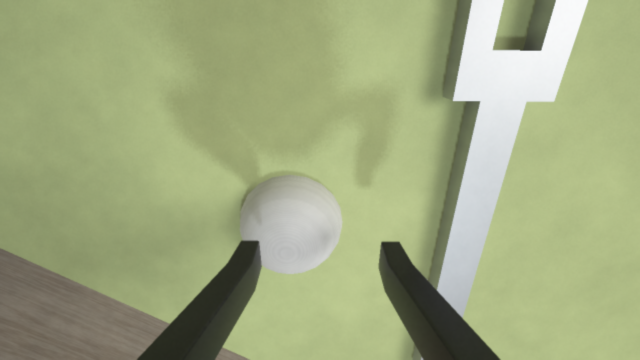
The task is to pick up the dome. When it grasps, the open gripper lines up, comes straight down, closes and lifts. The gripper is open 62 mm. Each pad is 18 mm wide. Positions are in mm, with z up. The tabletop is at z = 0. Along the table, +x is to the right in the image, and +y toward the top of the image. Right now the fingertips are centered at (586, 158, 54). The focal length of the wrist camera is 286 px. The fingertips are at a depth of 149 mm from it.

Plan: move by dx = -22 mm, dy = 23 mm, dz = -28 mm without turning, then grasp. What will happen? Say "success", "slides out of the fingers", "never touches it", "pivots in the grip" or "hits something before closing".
never touches it
